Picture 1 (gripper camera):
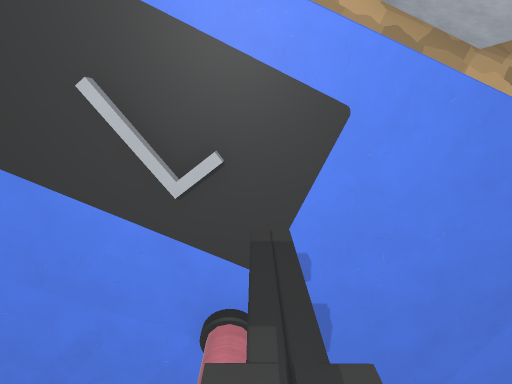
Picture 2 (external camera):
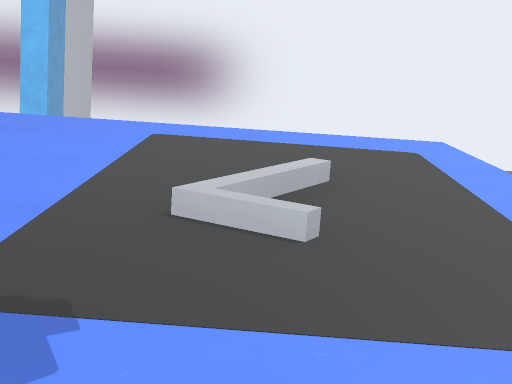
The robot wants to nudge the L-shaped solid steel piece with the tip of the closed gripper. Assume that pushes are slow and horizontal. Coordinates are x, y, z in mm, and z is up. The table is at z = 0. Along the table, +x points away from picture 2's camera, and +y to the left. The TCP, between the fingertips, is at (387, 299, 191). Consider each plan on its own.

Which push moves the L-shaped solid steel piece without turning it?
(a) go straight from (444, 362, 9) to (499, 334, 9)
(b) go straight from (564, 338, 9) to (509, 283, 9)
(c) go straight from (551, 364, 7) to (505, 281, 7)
(a)
